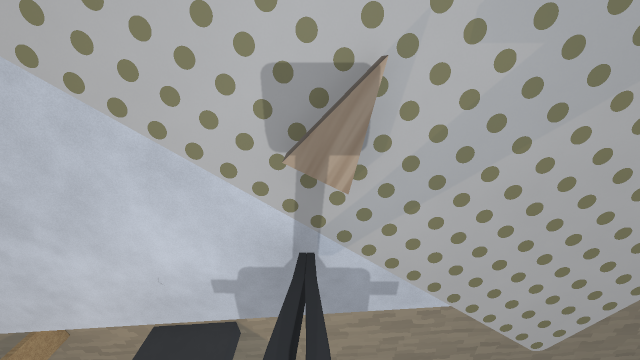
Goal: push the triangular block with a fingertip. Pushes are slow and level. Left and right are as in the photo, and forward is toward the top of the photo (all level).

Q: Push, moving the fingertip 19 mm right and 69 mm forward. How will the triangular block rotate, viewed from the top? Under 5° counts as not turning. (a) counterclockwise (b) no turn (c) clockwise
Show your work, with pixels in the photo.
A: The push goes from (307, 264) to (340, 168).
In the photo, it goes mostly up.
The center of mass is at (336, 140).
The push's line passes right of the center of mass.
Pushing up, right of the center of mass, turns it counterclockwise.
Answer: a
